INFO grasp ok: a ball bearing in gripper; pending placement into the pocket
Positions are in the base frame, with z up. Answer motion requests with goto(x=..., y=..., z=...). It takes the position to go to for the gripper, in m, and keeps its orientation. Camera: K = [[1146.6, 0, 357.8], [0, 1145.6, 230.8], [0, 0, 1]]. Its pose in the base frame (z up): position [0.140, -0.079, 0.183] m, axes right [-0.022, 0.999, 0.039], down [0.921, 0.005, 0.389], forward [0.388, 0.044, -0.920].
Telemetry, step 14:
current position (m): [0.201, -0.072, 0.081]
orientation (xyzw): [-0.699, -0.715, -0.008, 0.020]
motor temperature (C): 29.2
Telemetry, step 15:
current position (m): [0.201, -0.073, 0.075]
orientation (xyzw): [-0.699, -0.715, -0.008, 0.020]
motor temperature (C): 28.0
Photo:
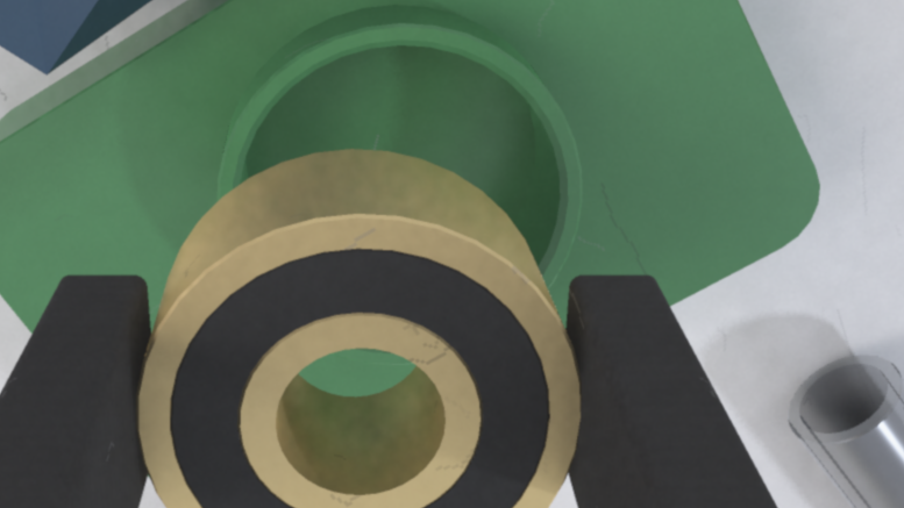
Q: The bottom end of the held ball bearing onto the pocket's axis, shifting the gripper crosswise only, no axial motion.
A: goto(x=0.197, y=-0.066, z=0.075)

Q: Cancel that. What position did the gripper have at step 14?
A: [0.201, -0.072, 0.081]
